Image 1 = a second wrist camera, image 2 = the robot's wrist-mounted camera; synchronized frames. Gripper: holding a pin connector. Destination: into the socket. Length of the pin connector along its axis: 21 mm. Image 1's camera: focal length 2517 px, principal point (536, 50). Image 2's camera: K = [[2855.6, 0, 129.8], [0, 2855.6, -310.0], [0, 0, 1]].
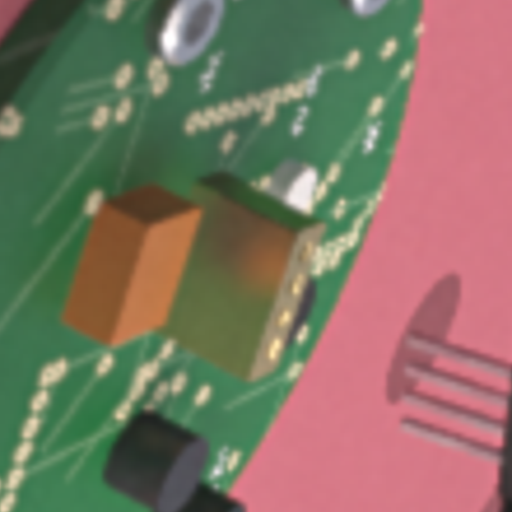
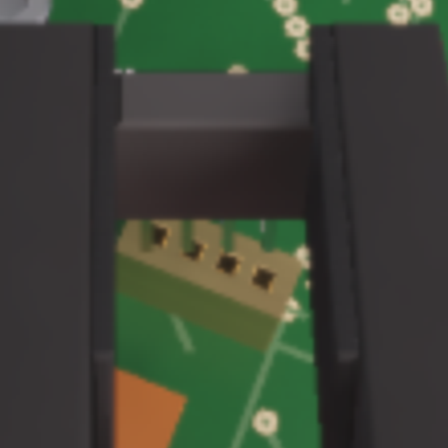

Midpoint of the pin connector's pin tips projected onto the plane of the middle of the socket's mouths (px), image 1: (267, 309)
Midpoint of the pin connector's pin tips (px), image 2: (206, 246)
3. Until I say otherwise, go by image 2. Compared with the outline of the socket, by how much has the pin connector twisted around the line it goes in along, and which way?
Anticlockwise, 21°.
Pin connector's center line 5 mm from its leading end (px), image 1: (473, 403)
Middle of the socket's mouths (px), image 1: (287, 302)
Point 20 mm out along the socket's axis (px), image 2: (243, 159)
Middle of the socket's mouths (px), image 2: (209, 255)
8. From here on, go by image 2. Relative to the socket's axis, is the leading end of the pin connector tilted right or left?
Right
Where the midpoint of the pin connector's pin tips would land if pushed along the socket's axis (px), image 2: (189, 296)
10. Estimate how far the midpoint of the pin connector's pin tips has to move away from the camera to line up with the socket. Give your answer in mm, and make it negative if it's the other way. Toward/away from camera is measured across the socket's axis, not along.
3
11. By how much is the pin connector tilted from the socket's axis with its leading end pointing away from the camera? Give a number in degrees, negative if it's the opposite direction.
-5
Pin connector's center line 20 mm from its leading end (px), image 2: (214, 102)
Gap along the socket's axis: 11 mm
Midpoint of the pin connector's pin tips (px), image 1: (405, 380)
